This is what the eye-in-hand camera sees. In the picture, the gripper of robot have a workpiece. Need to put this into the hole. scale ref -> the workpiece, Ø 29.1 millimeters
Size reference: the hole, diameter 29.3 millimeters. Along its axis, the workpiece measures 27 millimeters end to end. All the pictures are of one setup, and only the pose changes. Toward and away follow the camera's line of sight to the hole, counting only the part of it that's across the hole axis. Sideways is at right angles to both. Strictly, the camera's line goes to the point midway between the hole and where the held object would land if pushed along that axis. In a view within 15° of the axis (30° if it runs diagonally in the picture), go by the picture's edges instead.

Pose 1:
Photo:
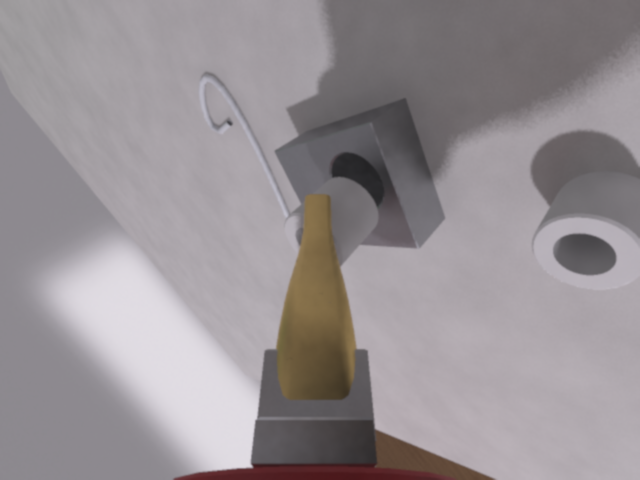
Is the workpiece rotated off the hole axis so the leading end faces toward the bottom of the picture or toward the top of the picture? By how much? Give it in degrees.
3.3° up
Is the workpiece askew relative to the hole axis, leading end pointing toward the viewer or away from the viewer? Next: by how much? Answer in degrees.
1.8° away
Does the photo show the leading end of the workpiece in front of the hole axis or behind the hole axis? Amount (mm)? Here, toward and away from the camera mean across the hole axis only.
0.8 mm in front
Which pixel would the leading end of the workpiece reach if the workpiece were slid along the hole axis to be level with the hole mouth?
(364, 193)

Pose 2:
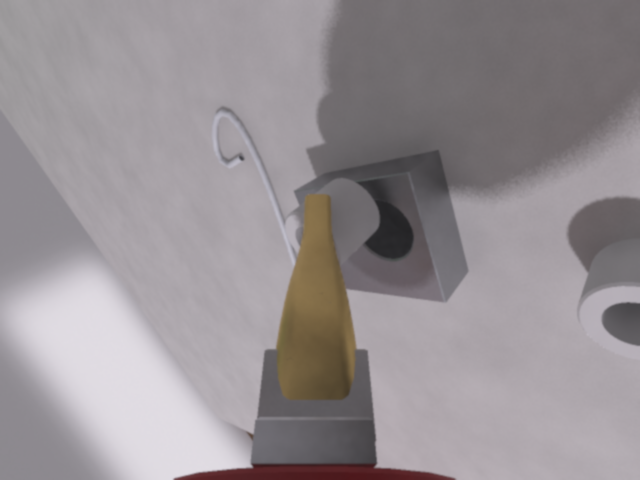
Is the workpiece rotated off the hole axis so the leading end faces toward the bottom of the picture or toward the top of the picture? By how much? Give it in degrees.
3.9° up
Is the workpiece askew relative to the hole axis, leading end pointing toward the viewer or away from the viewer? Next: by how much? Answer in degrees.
6.3° toward
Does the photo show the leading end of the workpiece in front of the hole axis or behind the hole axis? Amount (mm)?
0.8 mm behind
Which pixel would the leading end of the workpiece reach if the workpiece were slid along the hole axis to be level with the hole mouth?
(357, 203)

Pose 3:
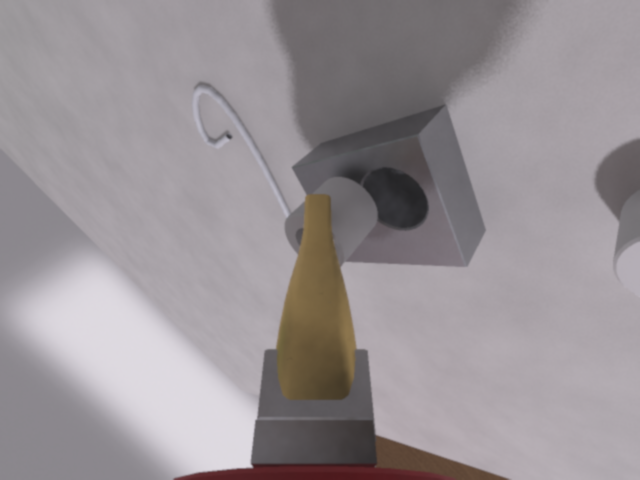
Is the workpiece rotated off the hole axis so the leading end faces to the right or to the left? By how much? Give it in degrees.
0.0°
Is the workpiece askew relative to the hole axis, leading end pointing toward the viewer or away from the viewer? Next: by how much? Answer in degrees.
0.0°
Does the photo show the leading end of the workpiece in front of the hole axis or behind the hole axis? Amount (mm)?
14.2 mm behind
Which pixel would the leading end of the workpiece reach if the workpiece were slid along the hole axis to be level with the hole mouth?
(354, 198)

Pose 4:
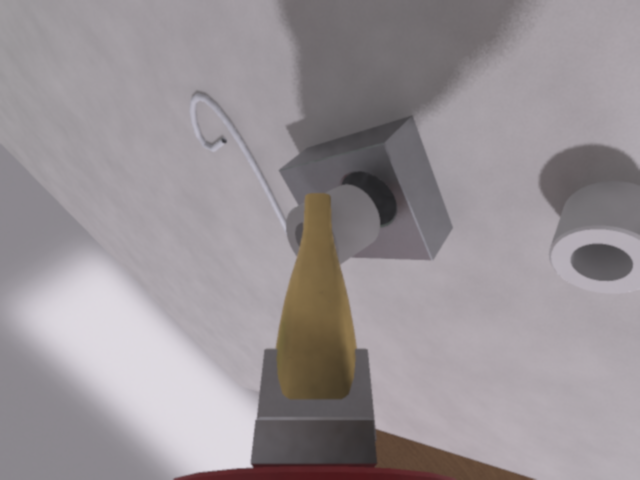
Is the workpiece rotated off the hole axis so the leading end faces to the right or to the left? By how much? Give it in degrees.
12.7° right
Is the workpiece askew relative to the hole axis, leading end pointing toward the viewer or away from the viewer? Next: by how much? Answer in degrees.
5.7° away
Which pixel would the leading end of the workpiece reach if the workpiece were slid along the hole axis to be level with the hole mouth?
(366, 200)

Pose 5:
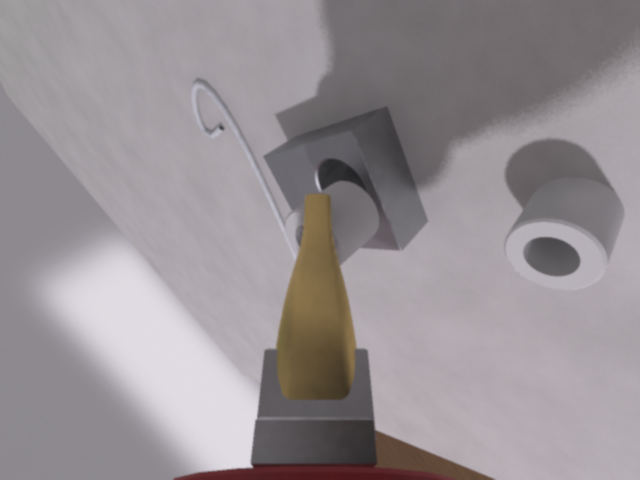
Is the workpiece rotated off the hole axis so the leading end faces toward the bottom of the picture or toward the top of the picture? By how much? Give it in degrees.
3.1° down
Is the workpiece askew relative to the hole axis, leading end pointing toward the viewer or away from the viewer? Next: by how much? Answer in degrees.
5.1° away
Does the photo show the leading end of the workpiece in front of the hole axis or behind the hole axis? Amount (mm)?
7.4 mm in front
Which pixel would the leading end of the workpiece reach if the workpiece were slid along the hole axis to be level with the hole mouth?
(363, 200)

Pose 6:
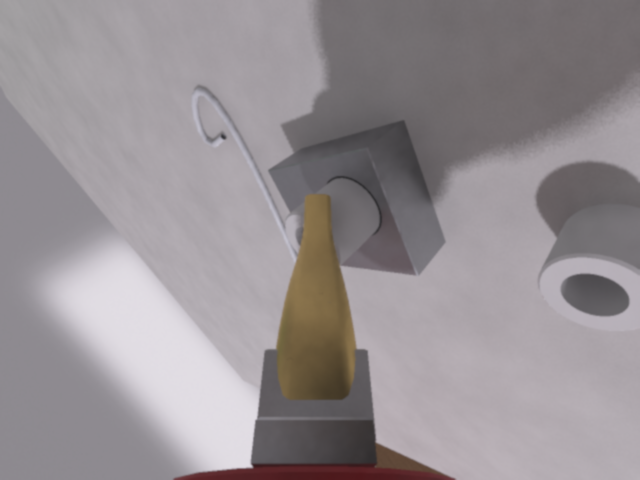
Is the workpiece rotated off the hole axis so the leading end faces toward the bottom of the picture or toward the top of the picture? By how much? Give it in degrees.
0.0°
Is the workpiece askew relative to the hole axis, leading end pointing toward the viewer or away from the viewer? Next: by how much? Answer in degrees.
0.0°
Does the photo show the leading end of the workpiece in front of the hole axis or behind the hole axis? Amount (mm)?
0.0 mm
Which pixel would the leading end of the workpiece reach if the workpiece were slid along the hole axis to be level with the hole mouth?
(351, 207)
